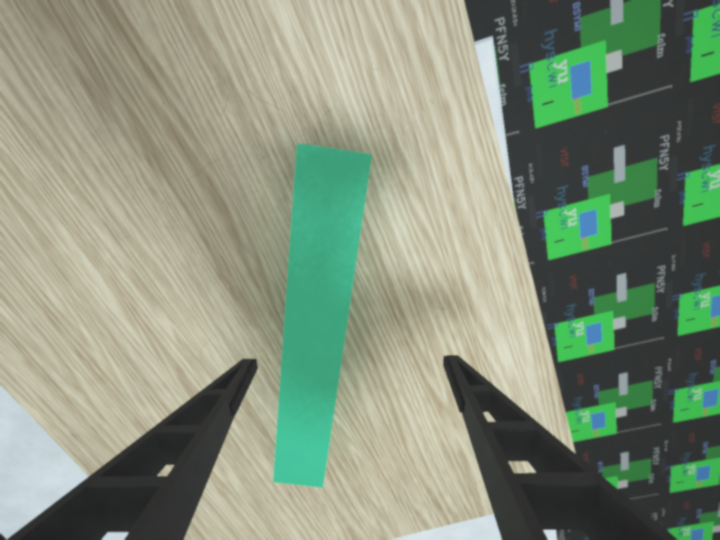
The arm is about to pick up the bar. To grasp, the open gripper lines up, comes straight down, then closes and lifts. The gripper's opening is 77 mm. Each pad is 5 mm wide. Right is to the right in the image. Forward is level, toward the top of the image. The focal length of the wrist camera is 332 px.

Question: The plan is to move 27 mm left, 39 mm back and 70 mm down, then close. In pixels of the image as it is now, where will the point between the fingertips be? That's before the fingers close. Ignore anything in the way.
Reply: [313, 345]

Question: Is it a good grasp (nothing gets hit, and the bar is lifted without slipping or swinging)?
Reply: No.

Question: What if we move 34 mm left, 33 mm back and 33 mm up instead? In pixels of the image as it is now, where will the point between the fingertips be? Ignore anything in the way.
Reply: [250, 494]

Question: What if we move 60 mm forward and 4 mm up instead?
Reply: [347, 221]
